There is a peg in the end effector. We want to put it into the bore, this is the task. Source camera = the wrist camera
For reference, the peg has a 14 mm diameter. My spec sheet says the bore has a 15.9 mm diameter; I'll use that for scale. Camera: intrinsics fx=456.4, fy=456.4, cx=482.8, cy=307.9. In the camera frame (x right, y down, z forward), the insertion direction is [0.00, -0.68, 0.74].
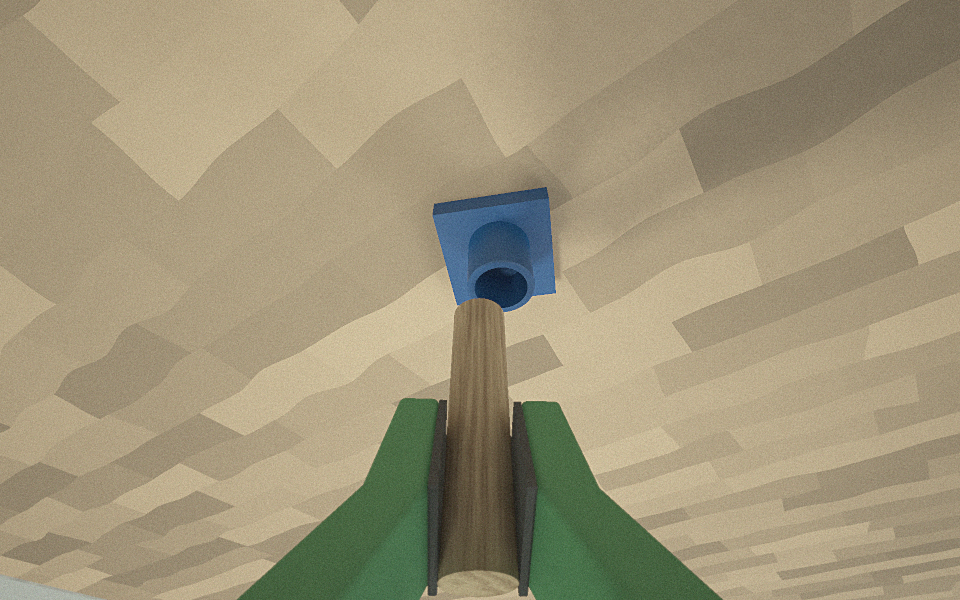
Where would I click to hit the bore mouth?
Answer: (501, 288)
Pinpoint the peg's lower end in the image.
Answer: (479, 317)
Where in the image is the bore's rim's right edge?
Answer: (527, 287)
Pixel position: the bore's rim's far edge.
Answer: (501, 308)
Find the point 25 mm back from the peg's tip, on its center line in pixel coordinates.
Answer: (478, 389)
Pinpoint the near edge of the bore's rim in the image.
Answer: (501, 267)
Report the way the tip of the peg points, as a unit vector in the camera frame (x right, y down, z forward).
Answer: [0.00, -0.68, 0.74]
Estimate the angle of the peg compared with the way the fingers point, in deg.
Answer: 24
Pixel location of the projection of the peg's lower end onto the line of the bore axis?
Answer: (502, 315)
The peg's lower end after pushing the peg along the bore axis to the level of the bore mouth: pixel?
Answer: (479, 289)
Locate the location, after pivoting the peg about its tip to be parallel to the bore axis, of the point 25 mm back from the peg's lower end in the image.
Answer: (478, 389)
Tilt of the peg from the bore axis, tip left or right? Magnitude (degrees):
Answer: 0°
